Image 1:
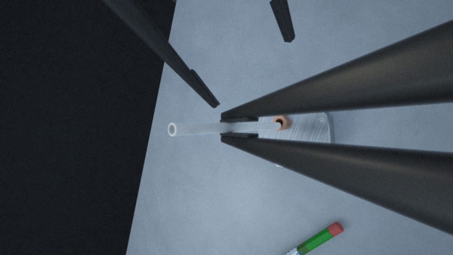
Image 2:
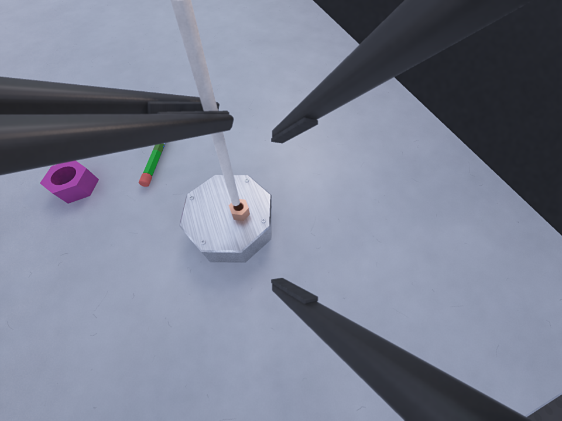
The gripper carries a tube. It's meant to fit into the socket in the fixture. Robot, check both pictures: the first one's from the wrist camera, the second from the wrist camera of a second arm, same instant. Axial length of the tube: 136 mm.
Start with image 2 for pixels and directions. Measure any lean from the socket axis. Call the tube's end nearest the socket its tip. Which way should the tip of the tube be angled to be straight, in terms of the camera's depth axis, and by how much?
Away from the camera, 2°

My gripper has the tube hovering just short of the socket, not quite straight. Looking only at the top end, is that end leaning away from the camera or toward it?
Away from the camera.

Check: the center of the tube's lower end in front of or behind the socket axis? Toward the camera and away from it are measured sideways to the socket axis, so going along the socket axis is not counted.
behind

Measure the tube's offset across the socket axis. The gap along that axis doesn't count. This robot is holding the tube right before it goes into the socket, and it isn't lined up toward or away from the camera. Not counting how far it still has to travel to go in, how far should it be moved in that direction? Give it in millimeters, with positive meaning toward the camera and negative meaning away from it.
+3.1 mm

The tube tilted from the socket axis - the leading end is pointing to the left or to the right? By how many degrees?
1° left

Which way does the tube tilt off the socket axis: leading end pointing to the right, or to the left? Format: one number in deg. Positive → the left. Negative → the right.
1
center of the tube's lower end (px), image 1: (277, 125)
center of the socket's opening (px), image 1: (278, 122)
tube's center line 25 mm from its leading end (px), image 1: (267, 126)
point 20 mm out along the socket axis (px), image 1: (271, 122)
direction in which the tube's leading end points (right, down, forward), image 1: [0.62, -0.02, 0.78]
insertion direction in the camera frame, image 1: [0.60, 0.00, 0.80]
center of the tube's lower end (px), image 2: (235, 202)
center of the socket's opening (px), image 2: (238, 206)
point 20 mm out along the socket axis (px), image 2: (234, 193)
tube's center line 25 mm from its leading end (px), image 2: (230, 184)
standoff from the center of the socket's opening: 3.0 mm
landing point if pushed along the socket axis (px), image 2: (236, 204)
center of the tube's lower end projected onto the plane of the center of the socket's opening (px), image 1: (278, 125)
